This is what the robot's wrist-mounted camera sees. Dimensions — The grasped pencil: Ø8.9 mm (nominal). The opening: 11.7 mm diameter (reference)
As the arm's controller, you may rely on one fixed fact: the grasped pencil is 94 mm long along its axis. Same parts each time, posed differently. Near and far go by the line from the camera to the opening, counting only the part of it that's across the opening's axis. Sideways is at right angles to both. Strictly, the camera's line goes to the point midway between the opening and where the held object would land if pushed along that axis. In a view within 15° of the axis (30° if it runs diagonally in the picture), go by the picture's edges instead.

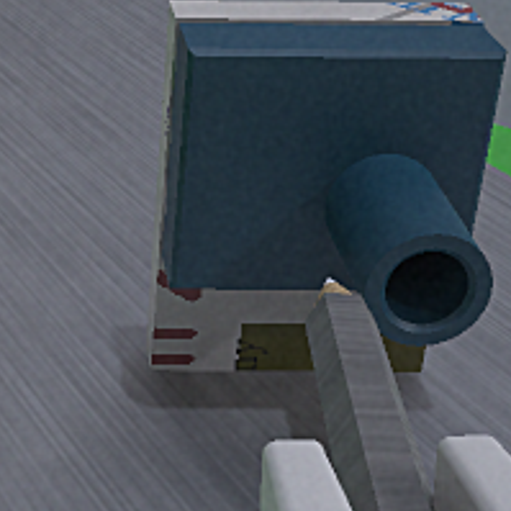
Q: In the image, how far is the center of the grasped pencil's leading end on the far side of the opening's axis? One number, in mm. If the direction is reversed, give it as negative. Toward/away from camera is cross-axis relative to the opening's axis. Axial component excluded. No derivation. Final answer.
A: -10
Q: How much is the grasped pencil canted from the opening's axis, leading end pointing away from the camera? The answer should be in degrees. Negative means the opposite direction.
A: 11
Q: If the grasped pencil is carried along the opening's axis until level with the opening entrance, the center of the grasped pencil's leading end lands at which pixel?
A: (324, 269)

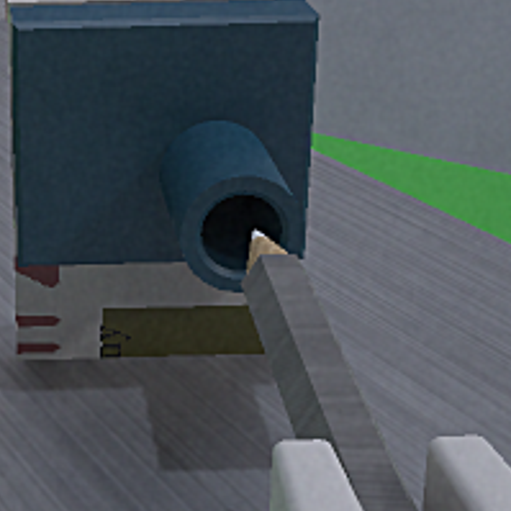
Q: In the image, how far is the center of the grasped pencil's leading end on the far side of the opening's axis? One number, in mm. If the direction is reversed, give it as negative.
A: -4
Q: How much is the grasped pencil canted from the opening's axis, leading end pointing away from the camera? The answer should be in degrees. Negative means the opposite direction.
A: -3
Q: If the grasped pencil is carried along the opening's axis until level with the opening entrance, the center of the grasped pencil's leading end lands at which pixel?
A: (242, 205)

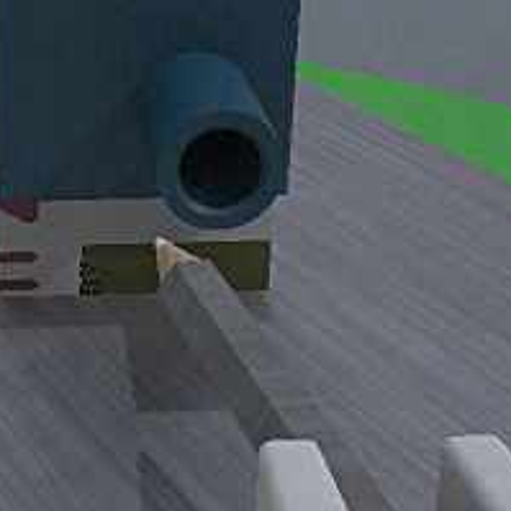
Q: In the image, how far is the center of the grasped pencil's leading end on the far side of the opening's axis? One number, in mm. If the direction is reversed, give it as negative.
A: 2
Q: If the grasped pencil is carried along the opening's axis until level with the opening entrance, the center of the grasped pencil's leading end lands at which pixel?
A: (150, 210)

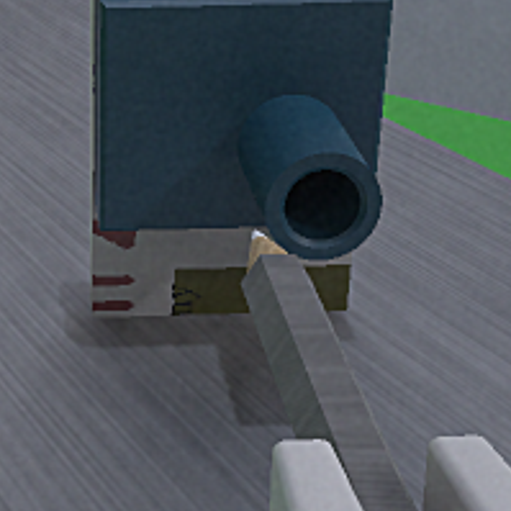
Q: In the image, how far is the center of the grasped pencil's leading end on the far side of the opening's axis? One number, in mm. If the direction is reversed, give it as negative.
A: -13
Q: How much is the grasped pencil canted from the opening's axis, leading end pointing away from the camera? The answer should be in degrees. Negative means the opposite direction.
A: 0
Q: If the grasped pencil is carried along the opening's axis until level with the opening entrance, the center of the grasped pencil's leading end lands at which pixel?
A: (228, 167)
